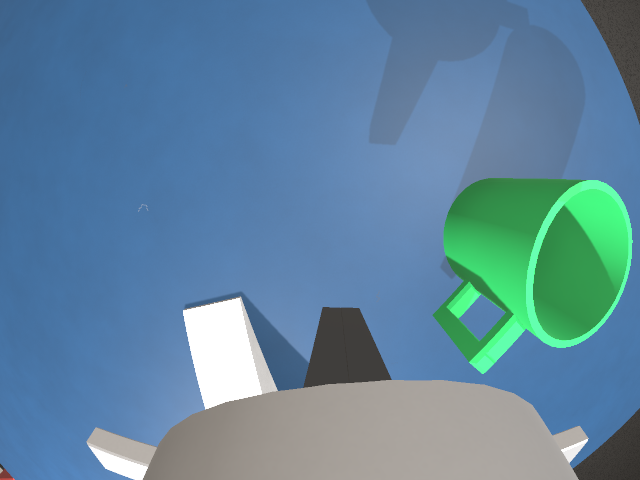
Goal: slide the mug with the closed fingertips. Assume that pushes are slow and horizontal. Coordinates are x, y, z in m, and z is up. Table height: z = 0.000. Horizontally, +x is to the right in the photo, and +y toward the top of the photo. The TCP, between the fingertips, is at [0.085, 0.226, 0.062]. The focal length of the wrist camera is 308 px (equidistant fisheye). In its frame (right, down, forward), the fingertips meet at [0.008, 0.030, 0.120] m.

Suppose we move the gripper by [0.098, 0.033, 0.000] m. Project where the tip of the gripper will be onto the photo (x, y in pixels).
[552, 234]

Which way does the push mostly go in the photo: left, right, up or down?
right

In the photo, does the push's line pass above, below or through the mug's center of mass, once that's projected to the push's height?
Above it

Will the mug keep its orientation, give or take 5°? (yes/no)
no

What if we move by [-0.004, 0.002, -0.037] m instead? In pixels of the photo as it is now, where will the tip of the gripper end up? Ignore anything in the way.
[327, 280]

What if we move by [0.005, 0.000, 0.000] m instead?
[352, 314]
